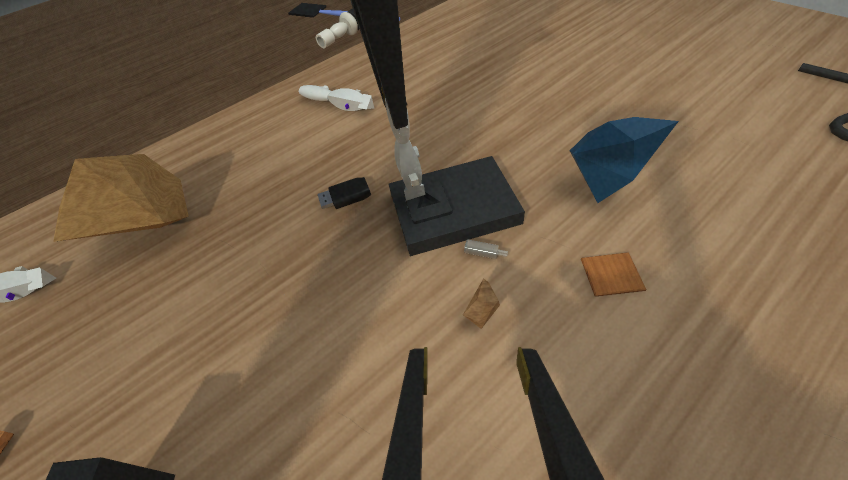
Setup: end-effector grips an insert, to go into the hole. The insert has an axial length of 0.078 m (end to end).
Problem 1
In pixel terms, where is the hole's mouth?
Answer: (427, 200)
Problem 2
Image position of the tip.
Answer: (414, 194)
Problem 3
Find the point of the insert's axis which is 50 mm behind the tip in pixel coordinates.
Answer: (401, 131)
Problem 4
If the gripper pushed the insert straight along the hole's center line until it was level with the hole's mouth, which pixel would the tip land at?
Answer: (414, 196)
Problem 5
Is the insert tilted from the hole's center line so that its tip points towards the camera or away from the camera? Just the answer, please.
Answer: towards
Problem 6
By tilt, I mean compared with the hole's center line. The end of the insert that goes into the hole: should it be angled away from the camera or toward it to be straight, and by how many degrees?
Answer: Away from the camera, 2°
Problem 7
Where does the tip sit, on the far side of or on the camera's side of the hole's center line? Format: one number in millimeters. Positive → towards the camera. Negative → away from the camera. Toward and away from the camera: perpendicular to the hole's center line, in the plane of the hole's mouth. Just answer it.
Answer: -5.8
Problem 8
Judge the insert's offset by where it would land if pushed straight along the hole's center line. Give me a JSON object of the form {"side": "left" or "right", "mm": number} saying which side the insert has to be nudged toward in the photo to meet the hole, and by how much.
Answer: {"side": "right", "mm": 7.7}
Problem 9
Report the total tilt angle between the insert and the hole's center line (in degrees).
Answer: 2°
